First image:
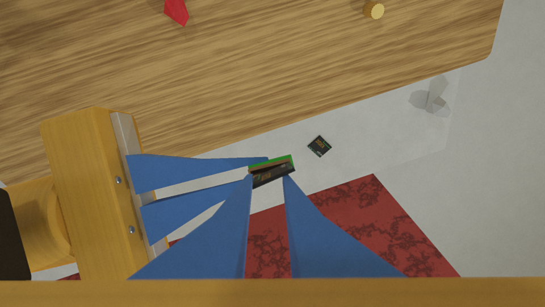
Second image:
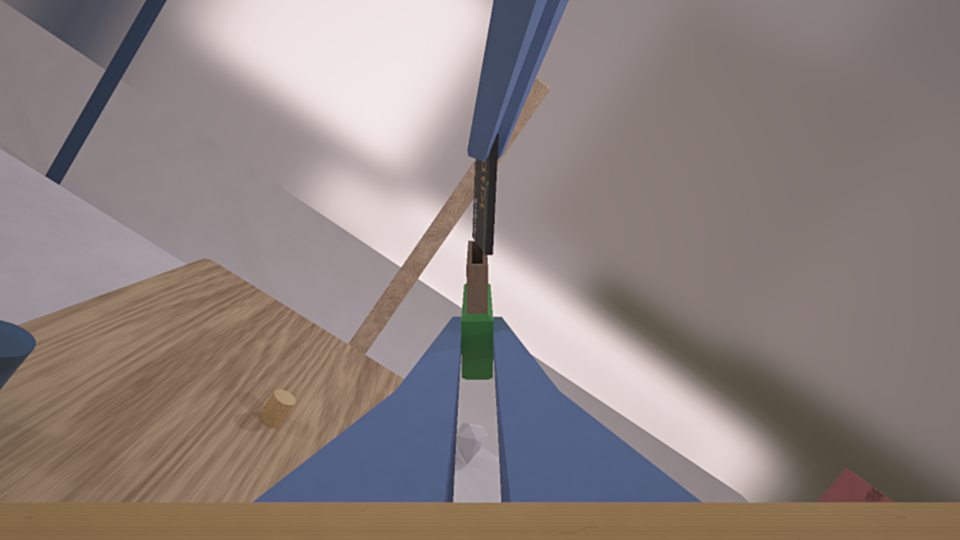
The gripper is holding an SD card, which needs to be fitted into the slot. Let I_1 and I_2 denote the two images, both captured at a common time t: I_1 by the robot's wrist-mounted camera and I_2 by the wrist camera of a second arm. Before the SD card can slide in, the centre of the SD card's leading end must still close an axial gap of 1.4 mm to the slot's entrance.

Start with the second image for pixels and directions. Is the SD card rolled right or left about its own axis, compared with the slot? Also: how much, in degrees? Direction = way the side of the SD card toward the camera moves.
Right, 9.4 degrees
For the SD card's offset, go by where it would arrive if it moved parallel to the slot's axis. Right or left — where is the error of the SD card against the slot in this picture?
Right
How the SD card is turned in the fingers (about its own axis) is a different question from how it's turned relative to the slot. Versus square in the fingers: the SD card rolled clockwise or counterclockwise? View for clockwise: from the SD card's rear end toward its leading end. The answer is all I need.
Counterclockwise
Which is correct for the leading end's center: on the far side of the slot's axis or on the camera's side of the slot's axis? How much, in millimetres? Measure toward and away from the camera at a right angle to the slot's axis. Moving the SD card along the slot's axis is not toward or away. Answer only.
Far side, 1.5 mm
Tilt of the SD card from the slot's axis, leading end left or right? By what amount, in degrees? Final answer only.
Left, 2.1 degrees
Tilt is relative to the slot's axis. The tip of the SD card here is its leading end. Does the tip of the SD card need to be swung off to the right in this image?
Yes.
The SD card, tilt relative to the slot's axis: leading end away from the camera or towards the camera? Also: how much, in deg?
Towards, 2.3 degrees
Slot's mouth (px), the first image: (269, 169)
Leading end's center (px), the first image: (272, 170)
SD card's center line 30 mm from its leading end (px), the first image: (273, 177)
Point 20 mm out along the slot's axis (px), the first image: (268, 172)
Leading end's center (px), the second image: (481, 245)
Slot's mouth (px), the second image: (477, 251)
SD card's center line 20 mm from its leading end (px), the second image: (484, 177)
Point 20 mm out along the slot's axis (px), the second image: (477, 182)
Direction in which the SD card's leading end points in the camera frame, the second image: [-0.04, 0.97, 0.26]
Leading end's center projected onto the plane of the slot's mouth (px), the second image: (481, 250)
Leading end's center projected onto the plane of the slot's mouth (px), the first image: (272, 170)
